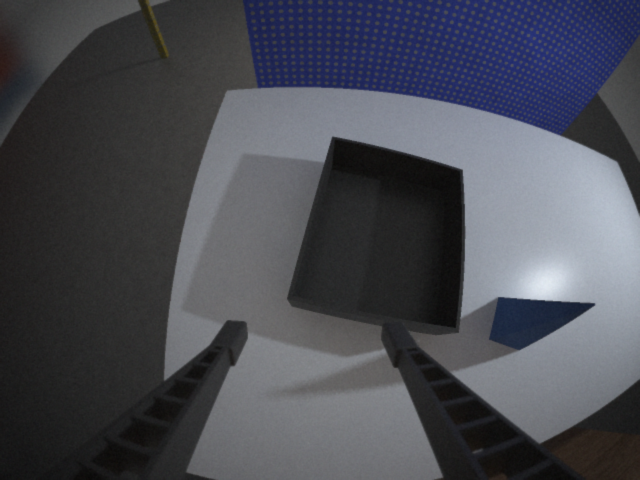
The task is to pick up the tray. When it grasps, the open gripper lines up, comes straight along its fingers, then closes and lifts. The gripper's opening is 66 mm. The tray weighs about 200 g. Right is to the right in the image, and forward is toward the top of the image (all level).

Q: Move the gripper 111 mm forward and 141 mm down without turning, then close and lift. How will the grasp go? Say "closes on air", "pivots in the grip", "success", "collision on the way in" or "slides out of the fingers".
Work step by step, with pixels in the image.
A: Open fingertips: (285, 233) and (344, 234)
Their height above the table: 6 mm
Way in: clear.
The fingers overlap it by 53 mm from their tips.
Width at the pads: 8 mm
Once gripped, the pads press on it head-on.
Weight: about 200 g
Center of mass: (384, 236)
The pads can hold that.
Answer: success

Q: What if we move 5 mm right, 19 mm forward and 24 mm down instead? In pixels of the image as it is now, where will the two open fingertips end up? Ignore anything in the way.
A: (268, 300) and (379, 300)

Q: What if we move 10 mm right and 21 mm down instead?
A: (274, 332) and (389, 332)
